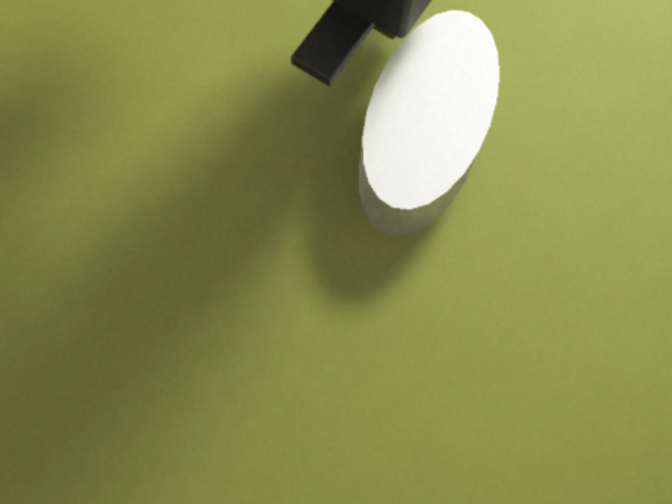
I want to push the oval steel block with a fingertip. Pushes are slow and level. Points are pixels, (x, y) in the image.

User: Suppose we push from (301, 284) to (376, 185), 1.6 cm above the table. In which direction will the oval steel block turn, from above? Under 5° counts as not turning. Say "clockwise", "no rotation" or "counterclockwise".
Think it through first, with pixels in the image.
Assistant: In the image, it goes mostly up.
The center of mass is at (427, 123).
The push's line passes through the center of mass.
Pushing up, through the center of mass, slides it with almost no turn.
Answer: no rotation
